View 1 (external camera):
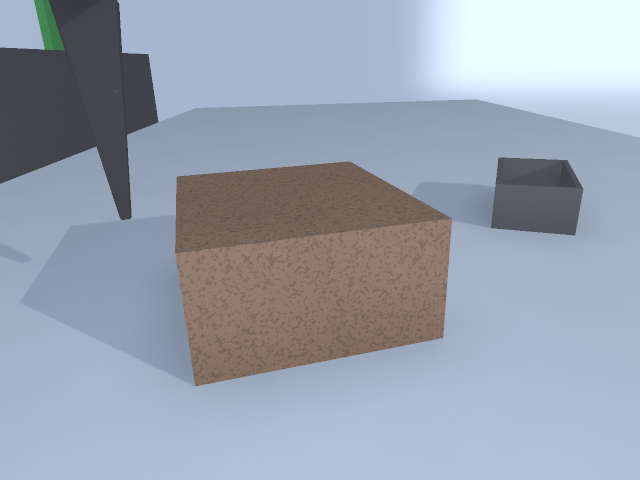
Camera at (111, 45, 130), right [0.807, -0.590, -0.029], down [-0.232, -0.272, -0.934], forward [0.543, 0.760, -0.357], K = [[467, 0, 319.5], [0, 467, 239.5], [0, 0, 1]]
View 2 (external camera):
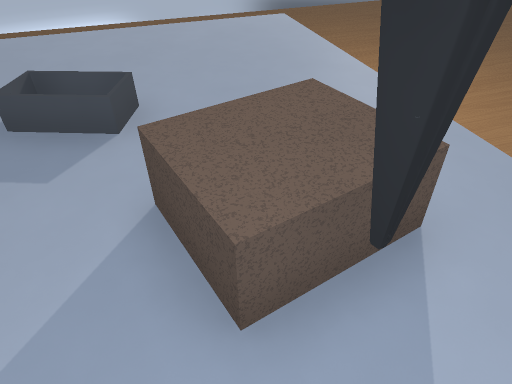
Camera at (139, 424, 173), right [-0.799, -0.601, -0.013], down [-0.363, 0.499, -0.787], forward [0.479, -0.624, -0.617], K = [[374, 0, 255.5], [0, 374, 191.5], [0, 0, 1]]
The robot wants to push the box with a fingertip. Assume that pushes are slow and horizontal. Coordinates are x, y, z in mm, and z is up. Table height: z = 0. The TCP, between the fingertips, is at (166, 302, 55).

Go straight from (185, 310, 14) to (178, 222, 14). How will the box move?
It slides, and turns counterclockwise by about 10° (seen from above).
